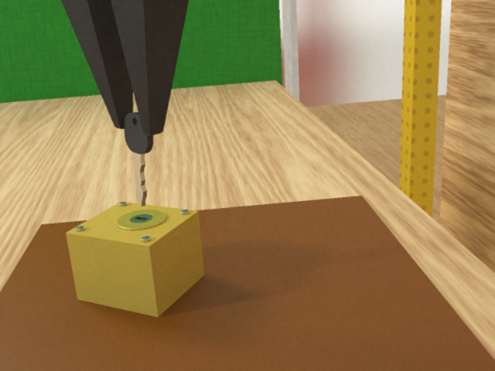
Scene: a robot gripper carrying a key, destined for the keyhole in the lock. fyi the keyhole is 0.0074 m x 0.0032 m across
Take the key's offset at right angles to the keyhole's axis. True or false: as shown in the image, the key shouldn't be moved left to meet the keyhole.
False
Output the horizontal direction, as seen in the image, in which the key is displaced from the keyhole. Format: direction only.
right
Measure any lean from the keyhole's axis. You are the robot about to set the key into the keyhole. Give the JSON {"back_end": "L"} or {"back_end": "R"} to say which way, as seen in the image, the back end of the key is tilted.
{"back_end": "R"}
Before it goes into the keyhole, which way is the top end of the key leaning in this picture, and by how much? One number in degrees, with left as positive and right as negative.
-3.9°
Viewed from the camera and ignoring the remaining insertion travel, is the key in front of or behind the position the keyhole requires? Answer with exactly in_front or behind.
in_front
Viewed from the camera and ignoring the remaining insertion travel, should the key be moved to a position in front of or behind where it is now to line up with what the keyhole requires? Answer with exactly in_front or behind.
behind
